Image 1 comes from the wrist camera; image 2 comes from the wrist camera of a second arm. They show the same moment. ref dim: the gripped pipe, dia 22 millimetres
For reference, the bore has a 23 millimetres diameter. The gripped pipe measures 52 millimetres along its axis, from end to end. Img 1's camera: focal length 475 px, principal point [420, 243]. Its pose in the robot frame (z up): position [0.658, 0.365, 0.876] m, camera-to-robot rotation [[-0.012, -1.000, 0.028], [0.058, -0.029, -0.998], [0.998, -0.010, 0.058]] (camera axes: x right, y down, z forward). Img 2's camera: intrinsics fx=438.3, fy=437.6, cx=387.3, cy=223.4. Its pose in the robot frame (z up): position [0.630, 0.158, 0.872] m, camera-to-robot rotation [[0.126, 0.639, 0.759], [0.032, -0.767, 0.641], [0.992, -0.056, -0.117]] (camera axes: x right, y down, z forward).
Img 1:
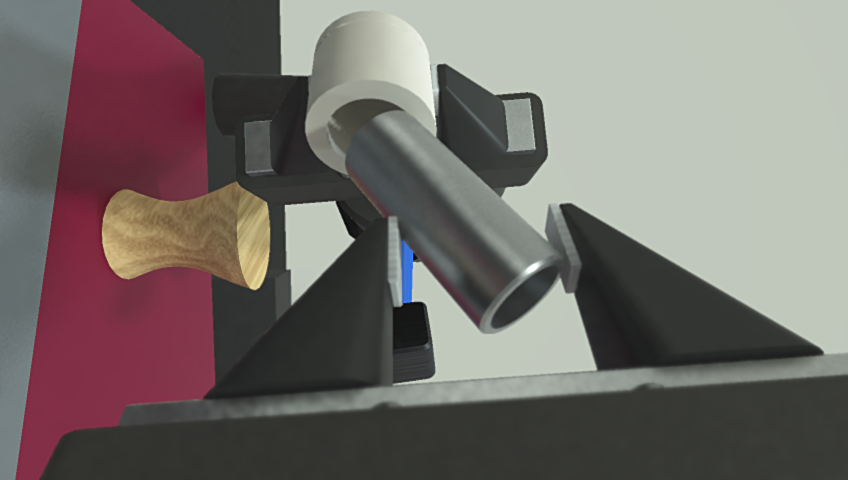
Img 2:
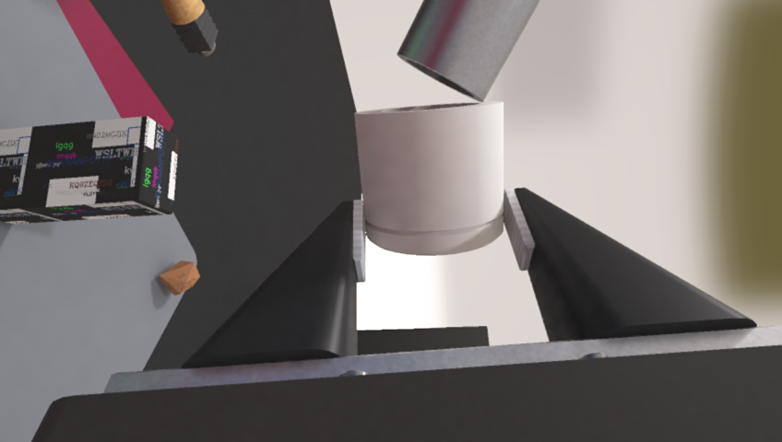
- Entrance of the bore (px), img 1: [371, 134]
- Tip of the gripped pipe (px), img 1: [383, 149]
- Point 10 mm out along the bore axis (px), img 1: [371, 162]
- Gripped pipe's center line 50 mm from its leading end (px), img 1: [518, 290]
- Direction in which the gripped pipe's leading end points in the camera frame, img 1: [-0.57, -0.66, 0.49]
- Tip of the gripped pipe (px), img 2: [440, 78]
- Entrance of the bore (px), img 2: [427, 107]
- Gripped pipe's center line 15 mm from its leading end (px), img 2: [474, 13]
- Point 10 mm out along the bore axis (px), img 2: [425, 60]
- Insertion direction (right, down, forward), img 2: [0.08, 0.95, 0.29]
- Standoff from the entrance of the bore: 6.0 mm
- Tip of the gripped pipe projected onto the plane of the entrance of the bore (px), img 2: [441, 106]
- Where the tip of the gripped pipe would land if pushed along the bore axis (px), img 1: [383, 133]

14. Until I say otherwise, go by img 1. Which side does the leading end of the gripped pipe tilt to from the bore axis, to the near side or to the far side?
Far side

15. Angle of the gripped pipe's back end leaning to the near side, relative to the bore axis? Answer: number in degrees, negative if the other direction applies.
+5

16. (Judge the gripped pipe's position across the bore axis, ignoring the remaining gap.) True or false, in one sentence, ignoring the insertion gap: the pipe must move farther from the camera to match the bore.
True, it must move farther from the camera.

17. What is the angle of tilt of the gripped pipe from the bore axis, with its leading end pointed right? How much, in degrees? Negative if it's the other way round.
-32

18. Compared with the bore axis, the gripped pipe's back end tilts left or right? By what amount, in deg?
Right, 32°

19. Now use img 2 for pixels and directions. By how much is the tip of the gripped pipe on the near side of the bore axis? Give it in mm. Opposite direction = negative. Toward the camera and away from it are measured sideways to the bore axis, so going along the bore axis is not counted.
-0.5
